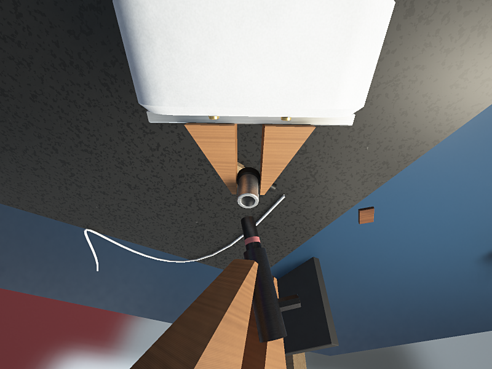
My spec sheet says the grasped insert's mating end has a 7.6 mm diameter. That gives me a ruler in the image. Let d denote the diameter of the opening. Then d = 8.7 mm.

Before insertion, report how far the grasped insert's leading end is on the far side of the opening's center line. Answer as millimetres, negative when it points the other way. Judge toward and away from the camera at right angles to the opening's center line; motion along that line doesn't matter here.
-0.4
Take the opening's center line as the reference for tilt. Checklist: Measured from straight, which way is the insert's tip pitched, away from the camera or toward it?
The tip is pitched 14° toward the camera.
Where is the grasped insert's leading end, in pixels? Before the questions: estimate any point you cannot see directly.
[247, 219]
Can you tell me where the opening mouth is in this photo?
[247, 201]
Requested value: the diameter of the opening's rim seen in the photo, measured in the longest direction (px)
14 px
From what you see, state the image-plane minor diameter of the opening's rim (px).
10 px
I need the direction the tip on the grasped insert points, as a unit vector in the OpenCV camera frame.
[-0.19, -0.80, 0.57]
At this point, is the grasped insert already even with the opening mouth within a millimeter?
no
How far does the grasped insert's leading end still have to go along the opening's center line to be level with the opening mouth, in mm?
13.8 mm
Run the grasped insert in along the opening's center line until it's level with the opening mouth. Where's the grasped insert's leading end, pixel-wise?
[248, 200]
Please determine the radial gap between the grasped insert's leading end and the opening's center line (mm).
0.5 mm
